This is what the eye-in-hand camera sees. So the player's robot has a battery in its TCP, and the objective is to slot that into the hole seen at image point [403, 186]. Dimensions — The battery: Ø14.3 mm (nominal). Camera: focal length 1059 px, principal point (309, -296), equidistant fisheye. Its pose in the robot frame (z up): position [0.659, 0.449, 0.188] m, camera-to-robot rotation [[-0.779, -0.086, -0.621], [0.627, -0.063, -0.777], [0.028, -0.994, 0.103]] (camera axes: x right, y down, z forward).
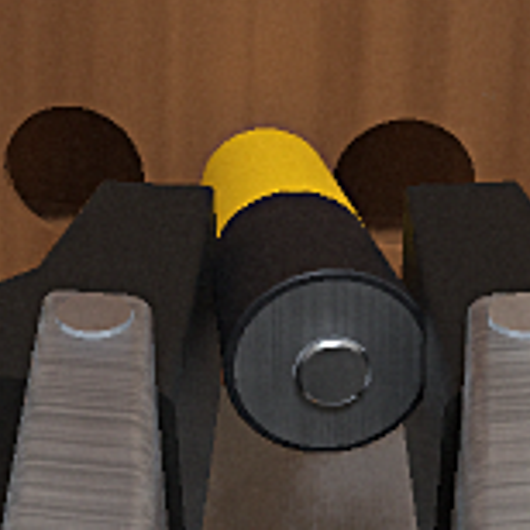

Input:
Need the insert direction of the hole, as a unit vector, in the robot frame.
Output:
[-0.62, -0.79, 0.00]

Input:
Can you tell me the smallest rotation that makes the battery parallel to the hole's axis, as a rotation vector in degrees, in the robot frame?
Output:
[-5, 4, -6]

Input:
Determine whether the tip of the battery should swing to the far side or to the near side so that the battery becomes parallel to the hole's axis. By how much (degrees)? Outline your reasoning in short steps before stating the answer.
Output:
If it were straight, the battery would be seen about 20° from end-on
It's seen about 15° from end-on
Its back end leans 20 - 15 = 5° to the near side, so its tip points to the far side
Answer: 5° to the near side

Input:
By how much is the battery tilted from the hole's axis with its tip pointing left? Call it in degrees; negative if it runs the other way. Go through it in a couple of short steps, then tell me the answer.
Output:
Tip at (265, 189)
50 mm back along its center line: (331, 367)
If it were straight, that would be at (246, 430)
The difference has a component of 92.8 px right
At about 15.0 px/mm, that's 92.8 / 15.0 = 6.2 mm
Its back end leans asin(6.2 / 50) = 7° that way, so its tip points left
Answer: 7

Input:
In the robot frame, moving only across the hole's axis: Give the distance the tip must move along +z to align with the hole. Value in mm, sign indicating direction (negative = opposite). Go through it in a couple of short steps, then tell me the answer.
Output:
Move right ≈ 15.7 mm, along [-0.78, 0.61, 0.13]
Move to the far side ≈ 3.2 mm, along [-0.11, 0.08, -0.99]
z: 15.7 × 0.13 + 3.2 × -0.99 = -1.1 mm
Answer: -1.1

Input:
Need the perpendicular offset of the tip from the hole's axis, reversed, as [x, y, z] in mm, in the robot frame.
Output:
[-12.6, 9.8, -1.1]

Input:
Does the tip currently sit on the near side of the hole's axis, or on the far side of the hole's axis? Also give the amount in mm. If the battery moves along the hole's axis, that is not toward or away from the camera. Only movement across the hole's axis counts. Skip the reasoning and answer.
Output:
3.2 mm to the near side

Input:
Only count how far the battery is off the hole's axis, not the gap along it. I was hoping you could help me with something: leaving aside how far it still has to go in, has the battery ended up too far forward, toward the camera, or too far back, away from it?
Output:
forward

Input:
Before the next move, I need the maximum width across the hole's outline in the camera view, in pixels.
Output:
145

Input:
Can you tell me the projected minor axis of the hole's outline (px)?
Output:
130

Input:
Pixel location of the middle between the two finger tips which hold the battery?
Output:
(309, 292)

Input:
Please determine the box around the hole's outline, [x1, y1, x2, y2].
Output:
[331, 119, 475, 250]

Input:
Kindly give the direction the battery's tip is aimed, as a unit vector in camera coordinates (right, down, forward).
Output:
[-0.13, 0.20, 0.97]

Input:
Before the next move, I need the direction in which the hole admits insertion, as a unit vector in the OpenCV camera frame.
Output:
[-0.01, 0.10, 0.99]

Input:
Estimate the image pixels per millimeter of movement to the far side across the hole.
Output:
7.8

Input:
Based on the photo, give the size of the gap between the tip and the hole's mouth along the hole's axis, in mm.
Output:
4.6

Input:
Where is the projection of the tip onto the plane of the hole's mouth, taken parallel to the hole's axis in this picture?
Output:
(266, 175)

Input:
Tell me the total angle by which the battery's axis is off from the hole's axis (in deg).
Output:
9
